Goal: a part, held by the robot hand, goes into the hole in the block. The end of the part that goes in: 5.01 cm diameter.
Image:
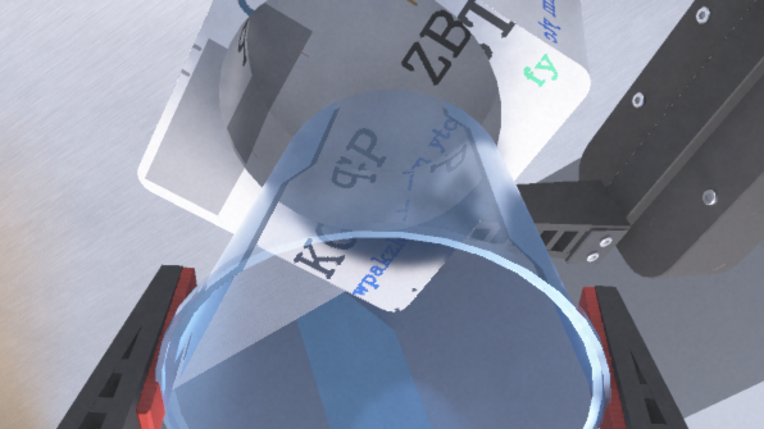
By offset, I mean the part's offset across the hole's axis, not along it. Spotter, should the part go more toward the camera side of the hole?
Yes
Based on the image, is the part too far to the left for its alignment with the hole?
No
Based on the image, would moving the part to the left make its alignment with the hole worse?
No
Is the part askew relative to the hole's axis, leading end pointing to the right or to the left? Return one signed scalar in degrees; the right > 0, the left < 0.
-4
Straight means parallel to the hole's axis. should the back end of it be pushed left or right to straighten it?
left
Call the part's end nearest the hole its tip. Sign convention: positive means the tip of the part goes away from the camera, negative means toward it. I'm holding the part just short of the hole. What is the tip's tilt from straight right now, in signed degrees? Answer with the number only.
2
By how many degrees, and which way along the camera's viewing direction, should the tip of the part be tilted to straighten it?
2° toward the camera
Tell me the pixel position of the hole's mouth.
(358, 117)
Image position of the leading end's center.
(392, 195)
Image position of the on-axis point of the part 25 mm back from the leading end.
(389, 267)
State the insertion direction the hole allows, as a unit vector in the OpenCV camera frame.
[0.11, -0.68, 0.73]
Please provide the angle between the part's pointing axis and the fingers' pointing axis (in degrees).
0°
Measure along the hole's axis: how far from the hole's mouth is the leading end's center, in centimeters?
0.26 cm
